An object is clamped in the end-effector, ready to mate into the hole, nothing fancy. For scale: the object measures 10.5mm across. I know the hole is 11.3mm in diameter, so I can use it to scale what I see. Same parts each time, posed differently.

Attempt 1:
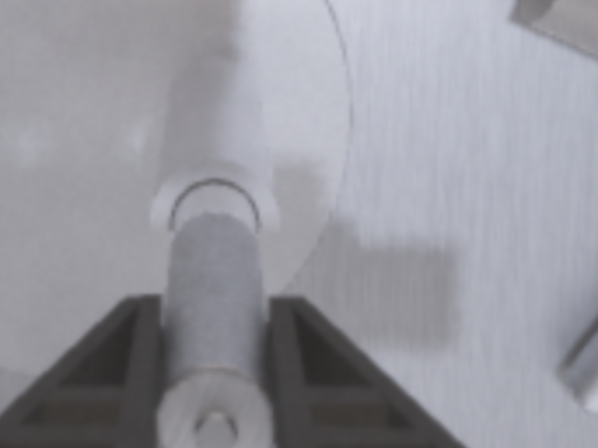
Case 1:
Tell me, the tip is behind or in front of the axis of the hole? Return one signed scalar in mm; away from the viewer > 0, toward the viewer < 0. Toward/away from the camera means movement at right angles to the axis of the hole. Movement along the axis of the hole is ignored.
0.0
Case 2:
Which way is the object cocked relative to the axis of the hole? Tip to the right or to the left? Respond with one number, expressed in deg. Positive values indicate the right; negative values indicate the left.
0
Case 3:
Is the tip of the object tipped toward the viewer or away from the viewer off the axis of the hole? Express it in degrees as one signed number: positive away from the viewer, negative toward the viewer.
0

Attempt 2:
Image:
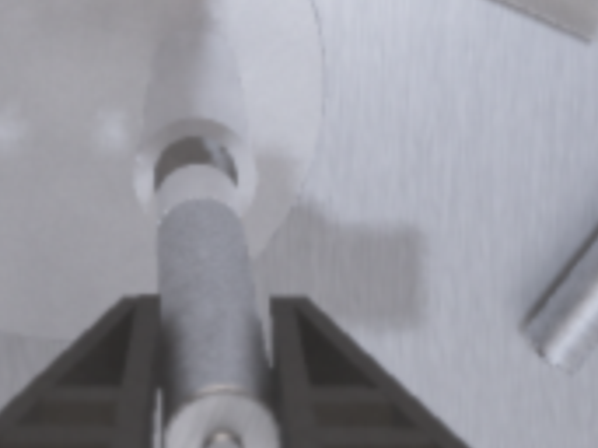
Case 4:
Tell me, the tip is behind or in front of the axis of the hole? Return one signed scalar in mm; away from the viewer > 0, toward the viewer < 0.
-0.1
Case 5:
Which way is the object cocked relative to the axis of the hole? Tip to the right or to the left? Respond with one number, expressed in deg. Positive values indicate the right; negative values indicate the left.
-2
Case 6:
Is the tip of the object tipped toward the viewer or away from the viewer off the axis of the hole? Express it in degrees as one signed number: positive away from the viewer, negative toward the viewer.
-5

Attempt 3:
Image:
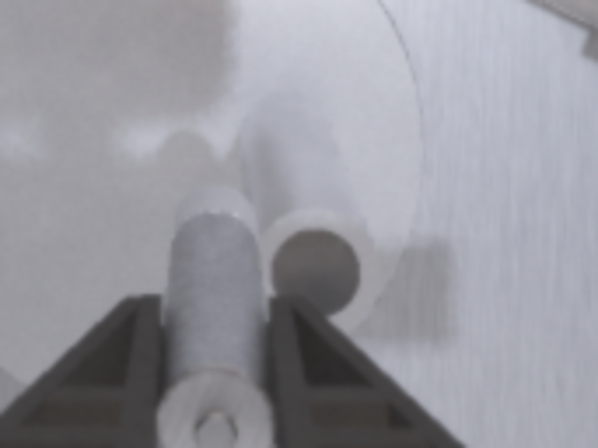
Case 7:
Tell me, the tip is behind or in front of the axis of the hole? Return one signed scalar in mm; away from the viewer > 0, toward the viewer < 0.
-7.5
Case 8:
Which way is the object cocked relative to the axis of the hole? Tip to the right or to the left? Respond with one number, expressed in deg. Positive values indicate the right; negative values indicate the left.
0
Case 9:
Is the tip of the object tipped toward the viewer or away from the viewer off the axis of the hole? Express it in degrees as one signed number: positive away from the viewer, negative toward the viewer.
0

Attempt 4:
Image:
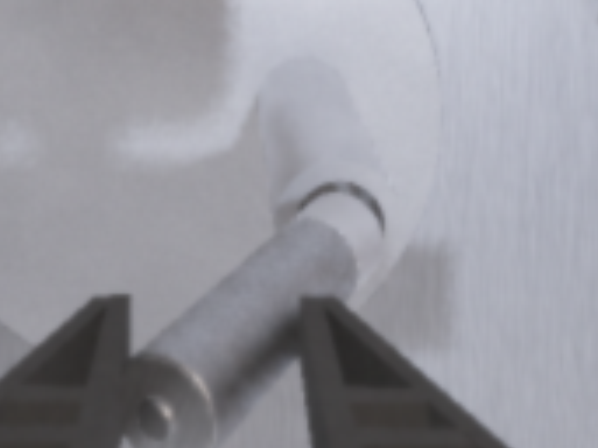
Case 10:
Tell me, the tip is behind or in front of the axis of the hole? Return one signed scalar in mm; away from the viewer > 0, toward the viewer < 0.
0.1
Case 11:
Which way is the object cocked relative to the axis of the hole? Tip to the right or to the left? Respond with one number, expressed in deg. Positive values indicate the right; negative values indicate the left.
27

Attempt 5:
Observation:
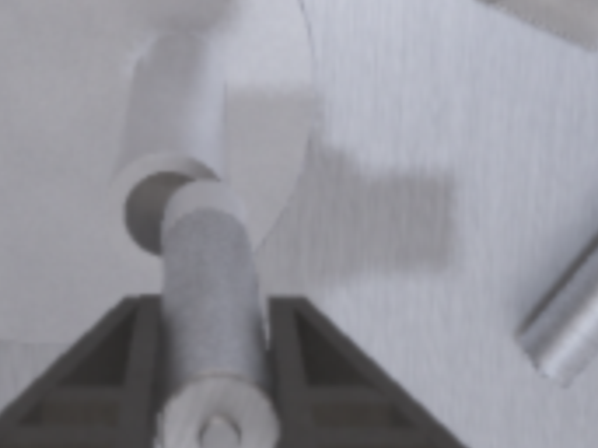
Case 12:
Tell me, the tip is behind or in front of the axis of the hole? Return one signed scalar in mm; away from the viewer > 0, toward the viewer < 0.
-0.7
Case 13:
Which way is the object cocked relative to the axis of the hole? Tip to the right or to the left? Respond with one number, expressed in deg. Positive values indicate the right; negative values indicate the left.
-2
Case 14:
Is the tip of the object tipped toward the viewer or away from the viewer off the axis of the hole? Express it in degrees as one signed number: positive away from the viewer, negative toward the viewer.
2

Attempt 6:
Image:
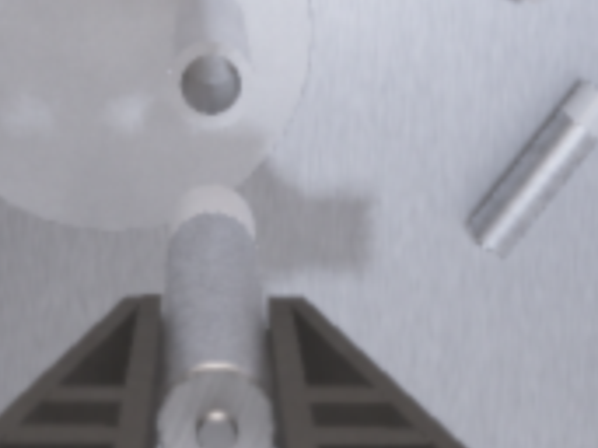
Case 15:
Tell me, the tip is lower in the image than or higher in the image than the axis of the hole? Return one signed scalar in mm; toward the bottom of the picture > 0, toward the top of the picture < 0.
-0.1
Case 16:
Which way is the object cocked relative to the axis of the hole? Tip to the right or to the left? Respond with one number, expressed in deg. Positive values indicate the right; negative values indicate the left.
0
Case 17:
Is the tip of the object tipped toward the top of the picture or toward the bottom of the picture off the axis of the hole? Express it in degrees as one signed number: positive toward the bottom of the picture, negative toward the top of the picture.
0

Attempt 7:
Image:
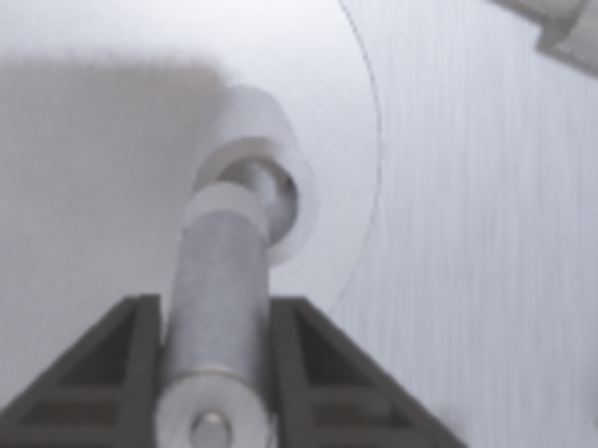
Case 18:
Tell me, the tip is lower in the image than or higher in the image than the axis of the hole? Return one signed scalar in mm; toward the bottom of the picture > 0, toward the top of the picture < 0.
2.3
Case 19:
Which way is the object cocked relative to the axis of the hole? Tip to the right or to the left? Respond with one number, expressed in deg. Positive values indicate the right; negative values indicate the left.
2
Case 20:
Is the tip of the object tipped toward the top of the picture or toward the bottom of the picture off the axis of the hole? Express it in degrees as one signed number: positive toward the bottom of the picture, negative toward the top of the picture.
-9

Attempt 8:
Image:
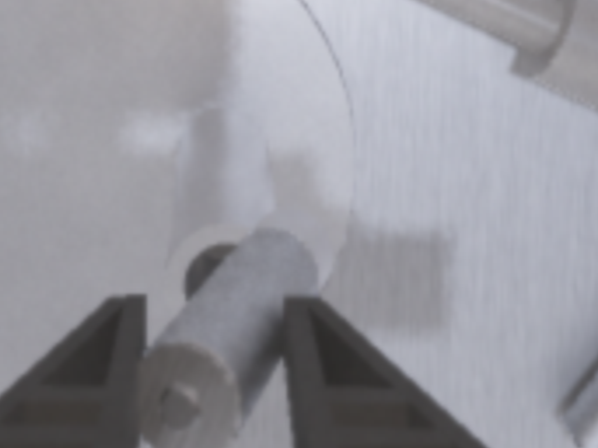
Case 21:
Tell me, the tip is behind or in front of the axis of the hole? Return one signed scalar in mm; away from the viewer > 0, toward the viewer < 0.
-6.9
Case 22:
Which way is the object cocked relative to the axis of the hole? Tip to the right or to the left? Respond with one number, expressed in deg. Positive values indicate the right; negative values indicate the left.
16
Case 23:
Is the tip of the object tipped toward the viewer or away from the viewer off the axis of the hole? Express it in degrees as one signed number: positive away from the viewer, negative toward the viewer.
7
